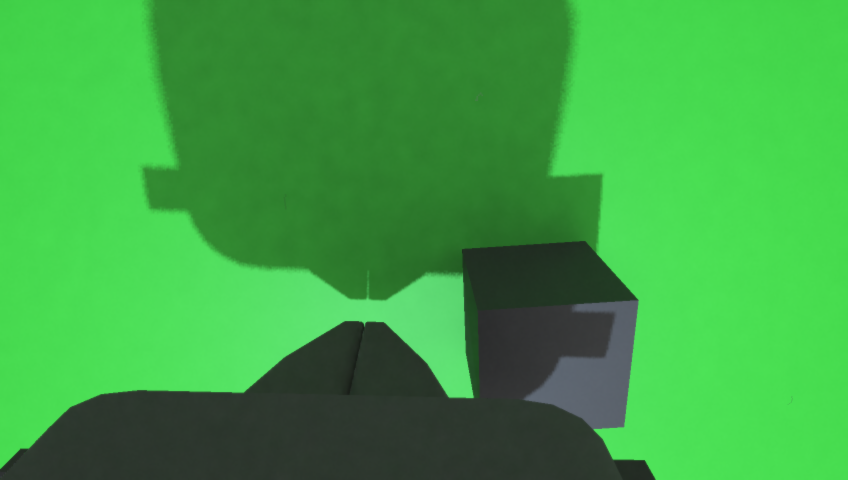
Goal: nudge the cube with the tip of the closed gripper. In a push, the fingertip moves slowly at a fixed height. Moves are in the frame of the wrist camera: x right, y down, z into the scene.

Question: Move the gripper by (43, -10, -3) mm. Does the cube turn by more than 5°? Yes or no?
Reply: Yes

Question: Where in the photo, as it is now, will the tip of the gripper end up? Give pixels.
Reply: (523, 295)

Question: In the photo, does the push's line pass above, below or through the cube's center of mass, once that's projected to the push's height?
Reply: Above it
